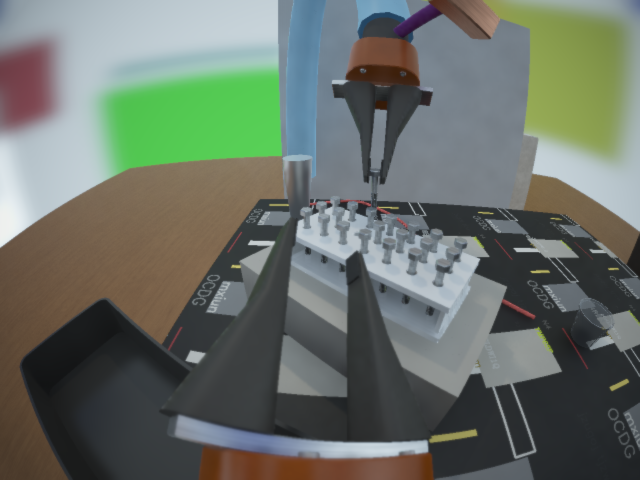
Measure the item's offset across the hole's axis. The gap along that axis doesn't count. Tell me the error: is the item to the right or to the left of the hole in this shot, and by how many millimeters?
To the right, 11.2 millimeters
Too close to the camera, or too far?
Too far.
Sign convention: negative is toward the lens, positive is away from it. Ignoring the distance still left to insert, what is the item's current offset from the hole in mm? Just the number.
26.2
